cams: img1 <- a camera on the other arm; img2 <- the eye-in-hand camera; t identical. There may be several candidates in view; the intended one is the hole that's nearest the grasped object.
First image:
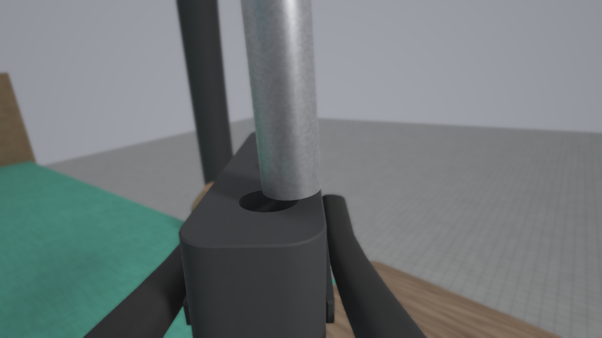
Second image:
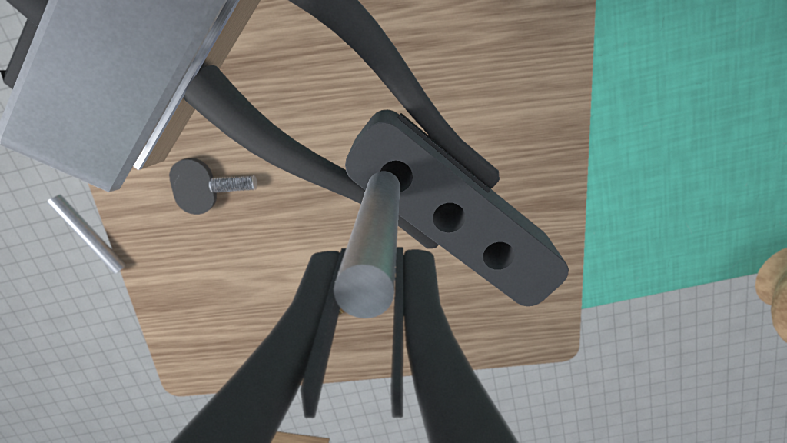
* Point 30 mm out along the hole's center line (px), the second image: (393, 215)
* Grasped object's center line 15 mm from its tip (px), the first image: (284, 94)

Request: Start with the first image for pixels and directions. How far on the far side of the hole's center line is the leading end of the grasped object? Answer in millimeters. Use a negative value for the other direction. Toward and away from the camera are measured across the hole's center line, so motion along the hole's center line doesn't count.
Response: -2

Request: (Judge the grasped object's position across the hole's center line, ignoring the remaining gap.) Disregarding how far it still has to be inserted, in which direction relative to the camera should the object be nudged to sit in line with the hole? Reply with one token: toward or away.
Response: away
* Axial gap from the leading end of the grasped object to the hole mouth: 3 mm
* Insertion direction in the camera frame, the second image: [0.02, -0.40, 0.92]
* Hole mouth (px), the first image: (268, 200)

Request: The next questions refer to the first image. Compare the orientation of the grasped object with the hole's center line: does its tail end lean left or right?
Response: Left

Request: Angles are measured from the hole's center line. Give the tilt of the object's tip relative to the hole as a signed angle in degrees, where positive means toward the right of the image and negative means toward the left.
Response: +3°

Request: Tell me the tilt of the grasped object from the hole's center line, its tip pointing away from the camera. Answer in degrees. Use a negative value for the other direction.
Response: 2

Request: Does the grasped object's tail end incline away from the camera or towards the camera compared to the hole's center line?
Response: Towards
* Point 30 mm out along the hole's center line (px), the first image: (259, 5)
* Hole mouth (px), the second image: (395, 176)

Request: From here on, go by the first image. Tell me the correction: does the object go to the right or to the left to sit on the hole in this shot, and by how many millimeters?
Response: To the left, 4 millimeters

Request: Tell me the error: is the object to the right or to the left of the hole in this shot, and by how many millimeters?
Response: To the right, 4 millimeters
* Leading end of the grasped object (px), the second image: (383, 187)
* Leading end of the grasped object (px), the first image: (291, 187)
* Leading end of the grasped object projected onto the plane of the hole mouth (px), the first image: (292, 202)
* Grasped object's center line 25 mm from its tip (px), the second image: (378, 214)
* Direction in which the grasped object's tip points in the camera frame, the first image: [0.07, 0.94, 0.34]
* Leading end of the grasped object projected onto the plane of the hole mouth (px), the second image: (384, 184)
